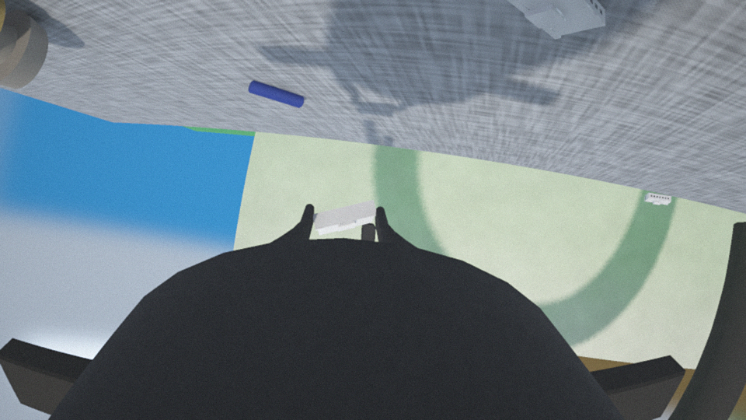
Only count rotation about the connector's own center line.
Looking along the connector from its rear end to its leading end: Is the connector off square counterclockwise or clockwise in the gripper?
counterclockwise
